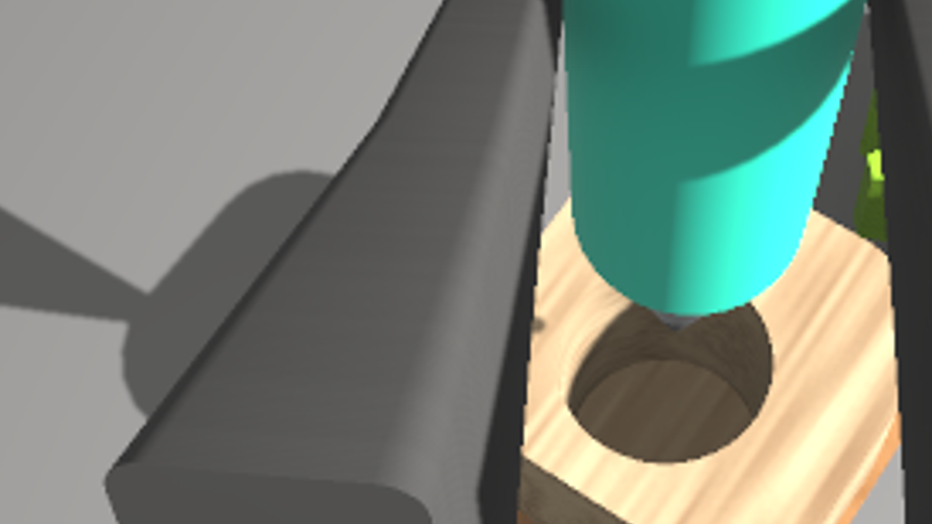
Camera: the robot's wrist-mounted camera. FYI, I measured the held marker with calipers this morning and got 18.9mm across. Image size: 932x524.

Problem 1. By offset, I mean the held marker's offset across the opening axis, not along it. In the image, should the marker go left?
Yes

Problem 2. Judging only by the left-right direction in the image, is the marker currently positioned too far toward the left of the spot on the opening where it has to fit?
No

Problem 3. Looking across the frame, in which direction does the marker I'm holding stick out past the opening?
To the right.

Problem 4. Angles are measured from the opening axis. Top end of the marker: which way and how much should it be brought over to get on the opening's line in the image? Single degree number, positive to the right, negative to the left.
-2°

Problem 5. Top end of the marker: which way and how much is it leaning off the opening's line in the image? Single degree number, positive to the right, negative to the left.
2°
